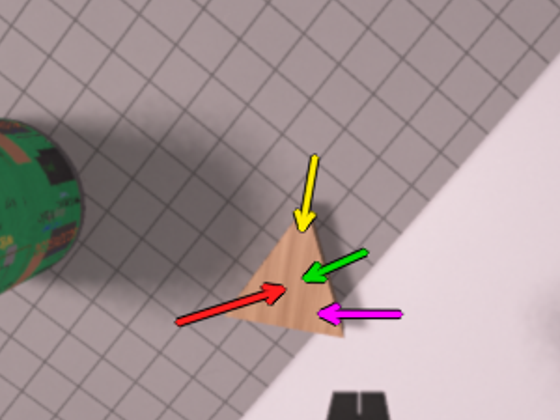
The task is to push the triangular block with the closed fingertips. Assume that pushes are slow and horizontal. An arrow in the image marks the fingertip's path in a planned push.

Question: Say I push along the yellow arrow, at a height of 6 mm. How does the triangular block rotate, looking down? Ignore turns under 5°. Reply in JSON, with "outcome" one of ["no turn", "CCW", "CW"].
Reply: {"outcome": "no turn"}
